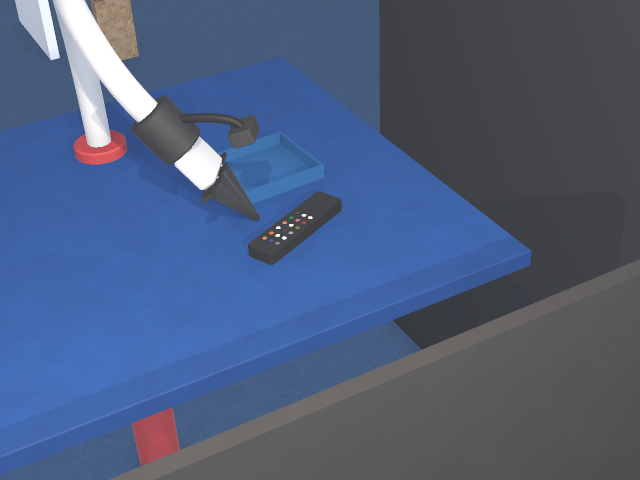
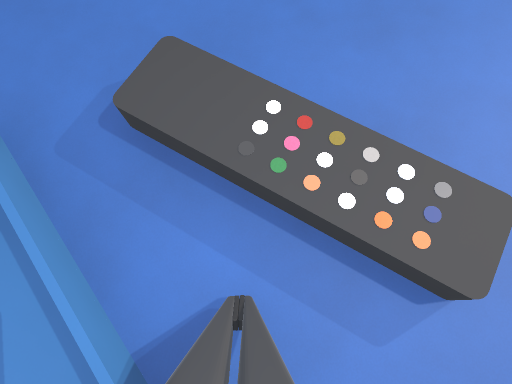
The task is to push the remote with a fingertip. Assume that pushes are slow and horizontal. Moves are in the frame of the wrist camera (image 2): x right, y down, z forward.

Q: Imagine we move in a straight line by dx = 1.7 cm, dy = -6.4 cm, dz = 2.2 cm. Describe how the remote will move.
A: It slides, and turns clockwise by about 15° (seen from above).

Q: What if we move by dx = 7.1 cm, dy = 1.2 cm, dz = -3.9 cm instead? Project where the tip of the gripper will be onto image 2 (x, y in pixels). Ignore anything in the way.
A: [472, 382]
